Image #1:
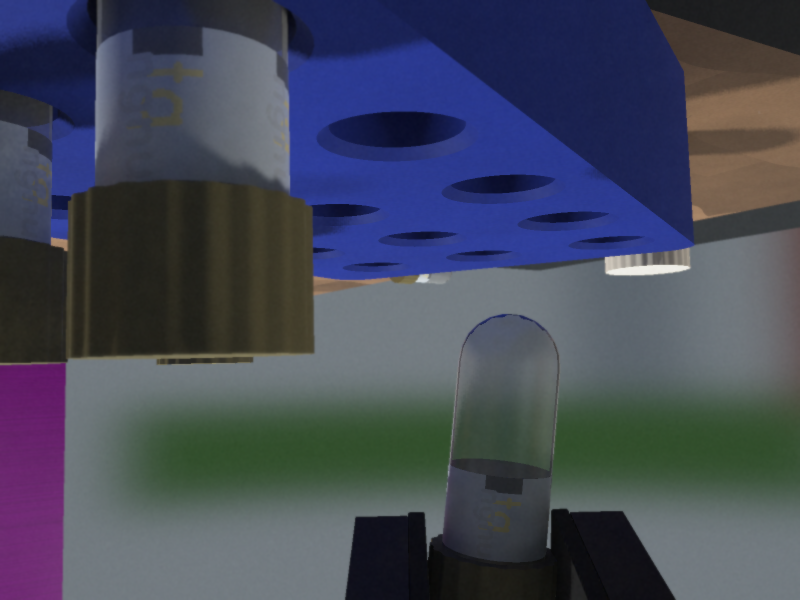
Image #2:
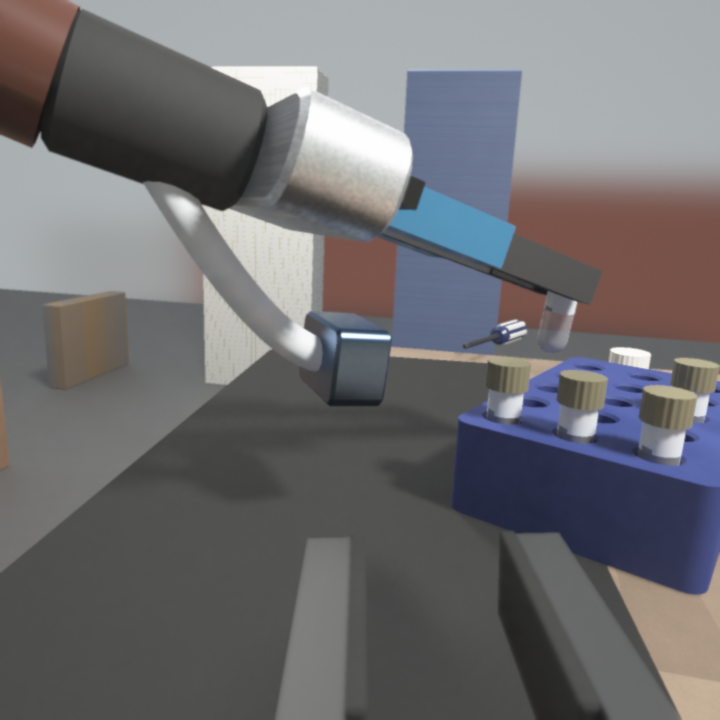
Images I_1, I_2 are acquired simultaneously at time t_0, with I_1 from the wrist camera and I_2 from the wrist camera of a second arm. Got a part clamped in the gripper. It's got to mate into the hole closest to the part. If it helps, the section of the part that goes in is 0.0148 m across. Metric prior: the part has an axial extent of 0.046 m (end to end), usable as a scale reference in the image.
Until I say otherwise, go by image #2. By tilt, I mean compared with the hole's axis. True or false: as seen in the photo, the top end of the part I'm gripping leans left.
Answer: False

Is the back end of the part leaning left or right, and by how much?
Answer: Right, 6°

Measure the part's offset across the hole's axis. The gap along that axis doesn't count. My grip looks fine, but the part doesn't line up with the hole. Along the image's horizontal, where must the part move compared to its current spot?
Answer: To the right of it.

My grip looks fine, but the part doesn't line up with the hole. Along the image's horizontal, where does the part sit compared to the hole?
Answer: To the left of it.

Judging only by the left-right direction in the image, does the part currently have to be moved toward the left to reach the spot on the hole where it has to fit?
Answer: No

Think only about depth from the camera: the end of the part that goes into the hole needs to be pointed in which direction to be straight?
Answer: Toward the camera

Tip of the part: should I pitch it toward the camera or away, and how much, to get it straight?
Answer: Toward, 4°

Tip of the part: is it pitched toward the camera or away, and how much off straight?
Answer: Away, 4°

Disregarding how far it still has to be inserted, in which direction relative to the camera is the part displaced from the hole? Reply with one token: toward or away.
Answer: toward
